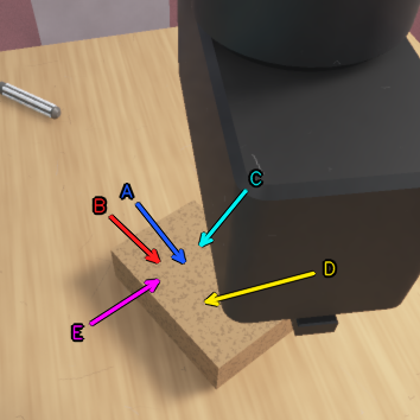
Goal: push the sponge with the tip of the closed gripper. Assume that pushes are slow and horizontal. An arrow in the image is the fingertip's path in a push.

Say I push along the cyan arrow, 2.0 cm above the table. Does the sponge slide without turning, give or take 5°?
No
